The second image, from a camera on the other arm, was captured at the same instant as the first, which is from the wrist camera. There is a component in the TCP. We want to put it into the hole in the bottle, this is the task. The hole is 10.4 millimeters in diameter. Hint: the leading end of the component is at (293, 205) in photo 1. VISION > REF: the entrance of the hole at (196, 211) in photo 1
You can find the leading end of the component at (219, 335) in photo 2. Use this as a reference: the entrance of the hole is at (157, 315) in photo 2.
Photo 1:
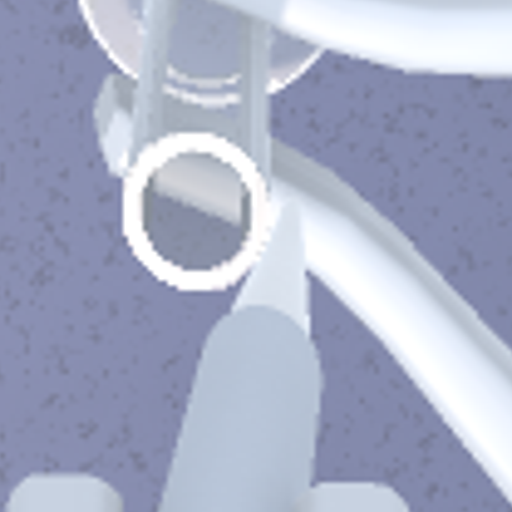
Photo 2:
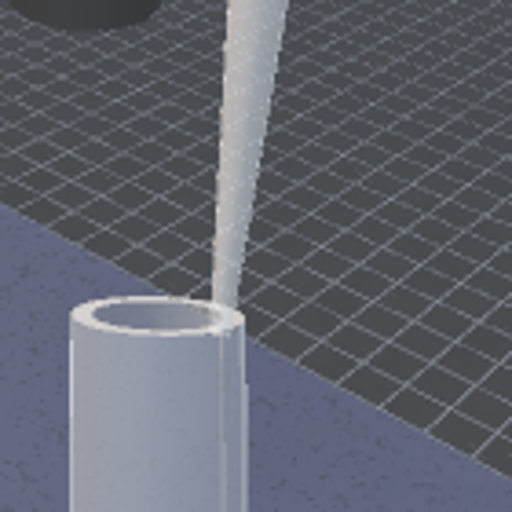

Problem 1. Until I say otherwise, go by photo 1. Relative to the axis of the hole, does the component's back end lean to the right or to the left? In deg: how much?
Left, 4°
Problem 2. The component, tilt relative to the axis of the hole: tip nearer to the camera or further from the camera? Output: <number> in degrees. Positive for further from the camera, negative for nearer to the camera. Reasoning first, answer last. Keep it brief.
If it were straight, the component would be seen about 24° from end-on
It's seen about 14° from end-on
Its back end leans 24 - 14 = 10° nearer to the camera, so its tip points further from the camera
=> 10
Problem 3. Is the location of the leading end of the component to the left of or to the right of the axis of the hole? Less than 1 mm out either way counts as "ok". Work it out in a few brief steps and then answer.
Tip at (293, 205), hole at (196, 211)
Gap along the axis ≈ 0.3 mm
Pushed straight in, it lands at (293, 203)
Its miss has a component of 97.5 px to the right
Scale that way ≈ 10.97 px/mm
Offset = 97.5 / 10.97 = 8.9 mm
=> Right
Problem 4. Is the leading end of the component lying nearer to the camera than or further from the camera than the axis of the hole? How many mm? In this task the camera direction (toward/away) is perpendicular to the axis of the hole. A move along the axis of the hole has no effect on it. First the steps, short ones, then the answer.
Photo 1: tip at (293, 205), hole at (196, 211)
Photo 2: tip at (219, 335), hole at (157, 315)
Let g be the gap along the axis, d the offset away from photo 1's camera, and s the offset to the right in photo 1
s ≈ 8.9 mm
In photo 1 it looks -1.3 mm out along the axis: 0.41 g + 0.91 d - 0.04 s = -1.3
In photo 2 it looks -1.3 mm out along the axis: 0.98 g - 0.08 d - 0.19 s = -1.3
Solving: g = 0.3 mm, d = -1.2 mm
=> Nearer, 1.2 mm
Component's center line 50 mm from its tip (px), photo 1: (256, 396)
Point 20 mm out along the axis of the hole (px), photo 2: (157, 48)
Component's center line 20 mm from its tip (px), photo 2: (251, 55)
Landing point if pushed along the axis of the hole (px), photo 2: (219, 340)
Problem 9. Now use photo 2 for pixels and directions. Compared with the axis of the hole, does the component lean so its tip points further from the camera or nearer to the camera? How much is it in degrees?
Nearer, 8°
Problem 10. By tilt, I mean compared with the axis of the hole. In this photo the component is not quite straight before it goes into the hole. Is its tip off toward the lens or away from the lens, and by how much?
Toward the lens, 8°
